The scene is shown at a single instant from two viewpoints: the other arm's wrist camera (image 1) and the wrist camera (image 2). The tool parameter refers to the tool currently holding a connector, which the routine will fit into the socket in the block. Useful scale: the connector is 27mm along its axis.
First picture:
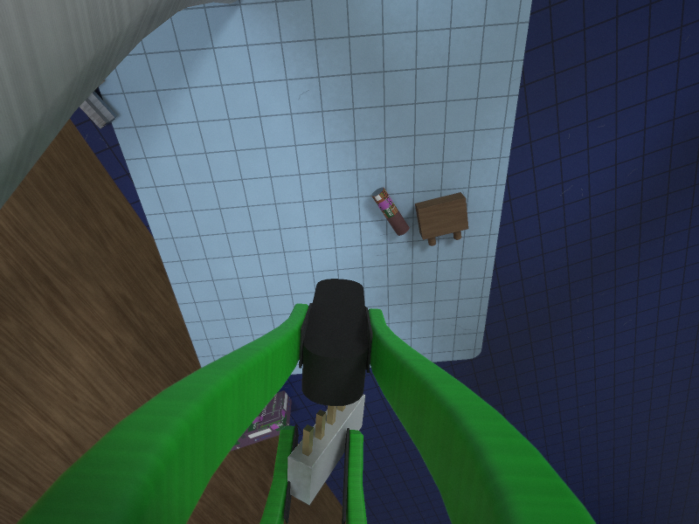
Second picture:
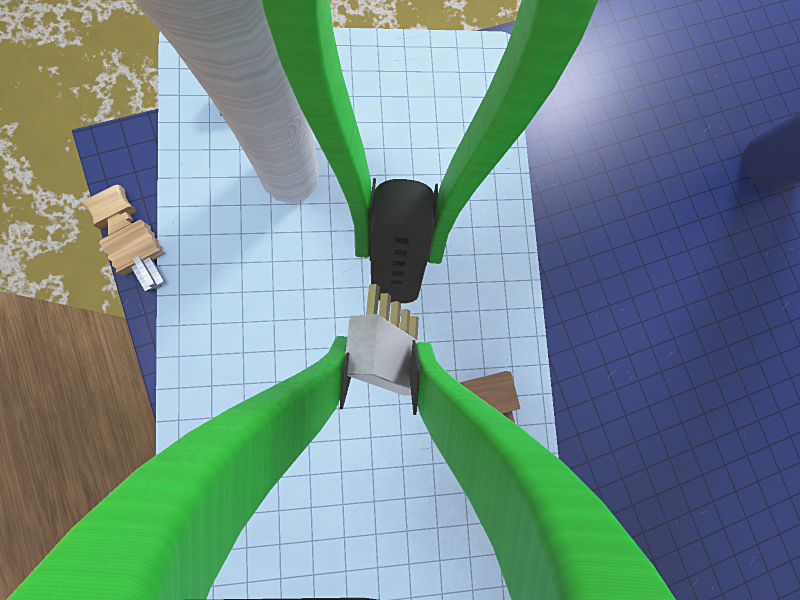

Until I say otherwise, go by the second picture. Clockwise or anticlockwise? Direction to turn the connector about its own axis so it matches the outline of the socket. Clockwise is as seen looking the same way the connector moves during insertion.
Clockwise

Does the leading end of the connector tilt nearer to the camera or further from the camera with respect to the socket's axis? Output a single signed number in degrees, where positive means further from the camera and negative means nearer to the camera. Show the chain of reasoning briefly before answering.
If it were straight, the connector would be seen about 69° from end-on
It's seen about 72° from end-on
Its tail end leans 72 - 69 = 3° further from the camera, so its leading end points nearer to the camera
Answer: -3

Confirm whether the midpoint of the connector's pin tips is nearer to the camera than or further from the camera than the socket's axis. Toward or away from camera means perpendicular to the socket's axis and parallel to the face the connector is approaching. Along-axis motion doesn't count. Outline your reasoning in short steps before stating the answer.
The second picture: leading end at [396, 302], socket at [399, 264]
The first picture: leading end at [332, 399], socket at [335, 359]
Let g be the gap along the axis, d the offset away from the second picture's camera, and s the offset to the right in the second picture
s ≈ 0.0 mm
In the second picture it looks 12.4 mm out along the axis: 0.9 g + 0.44 d = 12.4
In the first picture it looks 13.9 mm out along the axis: 0.85 g - 0.52 d + 0.01 s = 13.9
Solving: g = 14.9 mm, d = -2.3 mm
Answer: Nearer

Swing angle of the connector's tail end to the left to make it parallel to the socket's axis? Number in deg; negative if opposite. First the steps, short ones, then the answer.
Leading end at [396, 302]
20 mm back along its center line: [391, 363]
If it were straight, that would be at [391, 363]
The difference has a component of 0.4 px to the left
At about 3.24 px/mm, that's 0.4 / 3.24 = 0.1 mm
Its tail end leans asin(0.1 / 20) = 0° that way
Answer: 0

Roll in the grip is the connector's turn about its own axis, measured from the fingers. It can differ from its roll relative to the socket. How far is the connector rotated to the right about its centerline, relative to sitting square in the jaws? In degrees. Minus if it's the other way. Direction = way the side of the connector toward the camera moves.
-26
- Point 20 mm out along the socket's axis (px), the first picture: [332, 407]
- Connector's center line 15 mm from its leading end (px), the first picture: [330, 432]
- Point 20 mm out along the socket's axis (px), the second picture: [394, 319]
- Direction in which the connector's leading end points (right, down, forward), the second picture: [0.07, -0.95, 0.31]
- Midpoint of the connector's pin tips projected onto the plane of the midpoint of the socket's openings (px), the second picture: [399, 261]
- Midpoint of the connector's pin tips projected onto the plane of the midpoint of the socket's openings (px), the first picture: [335, 362]
